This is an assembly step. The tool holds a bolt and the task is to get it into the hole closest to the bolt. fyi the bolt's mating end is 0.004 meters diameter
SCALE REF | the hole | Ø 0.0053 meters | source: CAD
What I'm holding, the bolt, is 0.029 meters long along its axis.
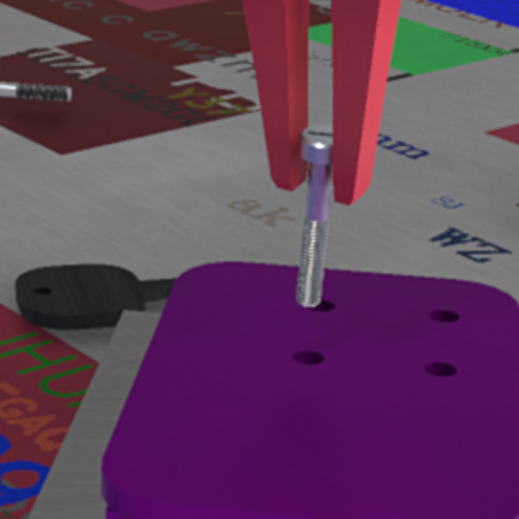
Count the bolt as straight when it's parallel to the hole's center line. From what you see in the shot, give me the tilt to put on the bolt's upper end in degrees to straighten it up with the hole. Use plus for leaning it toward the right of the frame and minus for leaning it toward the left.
-1.6°
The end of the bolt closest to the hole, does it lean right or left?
It leans left.
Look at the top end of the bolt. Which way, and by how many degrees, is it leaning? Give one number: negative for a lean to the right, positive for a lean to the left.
-1.6°
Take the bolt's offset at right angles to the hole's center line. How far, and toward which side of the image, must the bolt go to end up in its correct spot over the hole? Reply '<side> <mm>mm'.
right 0.7mm
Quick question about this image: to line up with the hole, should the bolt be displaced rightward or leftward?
It should be displaced rightward.
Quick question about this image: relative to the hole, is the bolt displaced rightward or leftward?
It's displaced leftward.
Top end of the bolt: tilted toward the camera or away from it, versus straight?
Toward
